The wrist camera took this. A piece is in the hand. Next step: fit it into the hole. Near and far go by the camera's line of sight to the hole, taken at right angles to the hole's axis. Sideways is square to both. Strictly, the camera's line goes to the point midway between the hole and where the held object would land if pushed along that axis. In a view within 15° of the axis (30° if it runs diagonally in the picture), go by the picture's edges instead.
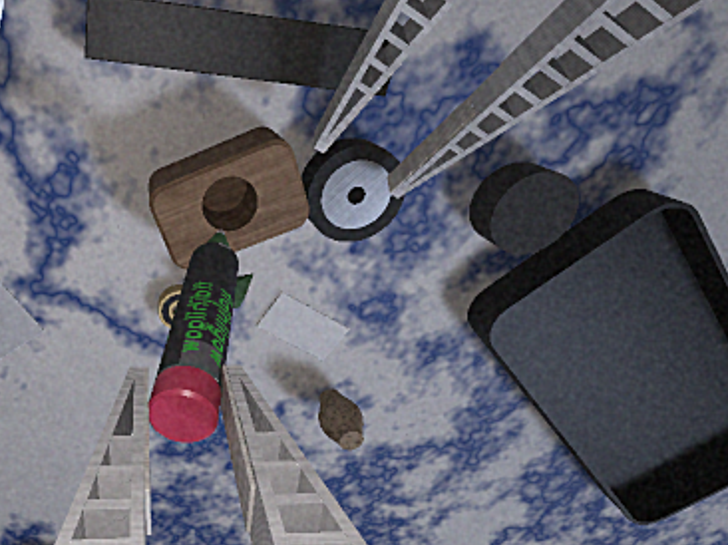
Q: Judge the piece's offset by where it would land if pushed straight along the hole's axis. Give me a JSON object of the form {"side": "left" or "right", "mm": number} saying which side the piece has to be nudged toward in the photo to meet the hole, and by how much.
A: {"side": "right", "mm": 7.8}
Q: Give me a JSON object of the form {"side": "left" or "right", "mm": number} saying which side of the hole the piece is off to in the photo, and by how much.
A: {"side": "left", "mm": 7.8}
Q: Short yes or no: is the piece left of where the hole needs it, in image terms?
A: Yes
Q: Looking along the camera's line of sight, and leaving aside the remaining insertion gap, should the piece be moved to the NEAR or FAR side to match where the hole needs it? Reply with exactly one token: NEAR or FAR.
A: NEAR
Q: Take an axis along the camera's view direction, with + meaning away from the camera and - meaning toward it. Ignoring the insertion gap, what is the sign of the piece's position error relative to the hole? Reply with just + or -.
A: +
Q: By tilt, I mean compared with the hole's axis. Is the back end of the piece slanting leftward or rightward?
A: It slants leftward.
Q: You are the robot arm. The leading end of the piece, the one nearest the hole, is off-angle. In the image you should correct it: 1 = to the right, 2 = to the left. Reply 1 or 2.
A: 2
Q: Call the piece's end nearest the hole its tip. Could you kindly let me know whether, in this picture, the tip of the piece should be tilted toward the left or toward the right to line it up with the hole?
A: The tip should be tilted toward the left.
